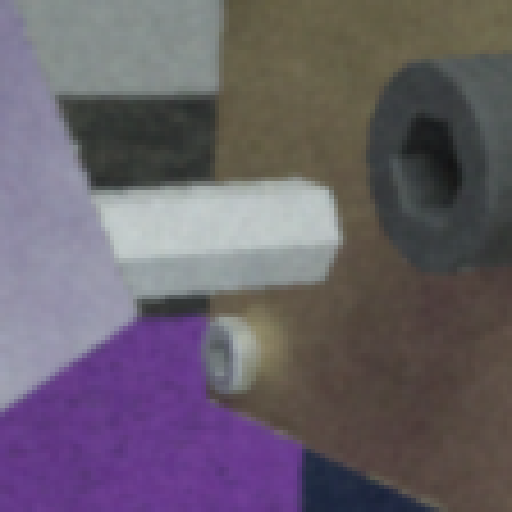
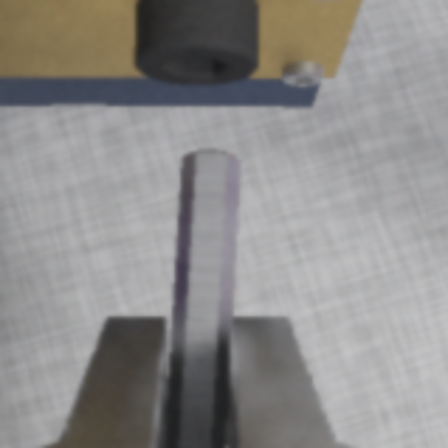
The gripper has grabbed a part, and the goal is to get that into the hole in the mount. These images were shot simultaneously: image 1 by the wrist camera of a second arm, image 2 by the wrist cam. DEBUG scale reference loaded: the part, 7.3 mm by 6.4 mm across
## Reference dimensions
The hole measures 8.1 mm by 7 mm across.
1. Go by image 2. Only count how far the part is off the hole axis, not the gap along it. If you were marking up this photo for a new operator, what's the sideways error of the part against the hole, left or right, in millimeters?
Right, 1.9 mm
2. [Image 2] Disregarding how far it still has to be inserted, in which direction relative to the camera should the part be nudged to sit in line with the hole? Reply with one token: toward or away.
toward
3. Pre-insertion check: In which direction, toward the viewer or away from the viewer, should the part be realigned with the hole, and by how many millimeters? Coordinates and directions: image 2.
Toward the viewer, 3.2 mm
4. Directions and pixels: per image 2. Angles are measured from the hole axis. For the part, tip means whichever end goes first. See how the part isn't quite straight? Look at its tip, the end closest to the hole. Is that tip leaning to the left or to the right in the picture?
Right
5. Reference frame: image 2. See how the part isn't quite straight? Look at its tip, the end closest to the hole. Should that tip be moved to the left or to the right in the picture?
Left
